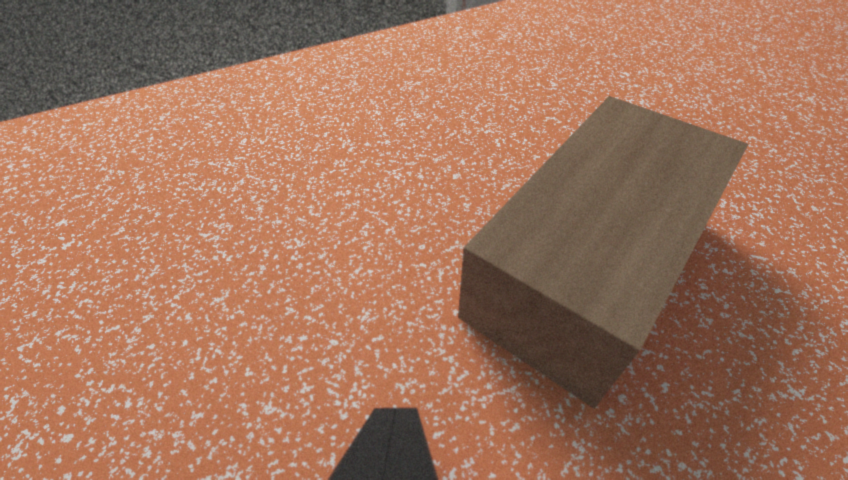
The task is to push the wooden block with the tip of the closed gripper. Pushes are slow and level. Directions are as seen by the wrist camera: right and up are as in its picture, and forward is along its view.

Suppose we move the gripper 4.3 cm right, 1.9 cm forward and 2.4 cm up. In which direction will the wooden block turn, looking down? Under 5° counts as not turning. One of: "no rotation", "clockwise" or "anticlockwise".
no rotation

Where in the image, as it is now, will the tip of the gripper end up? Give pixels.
(532, 321)
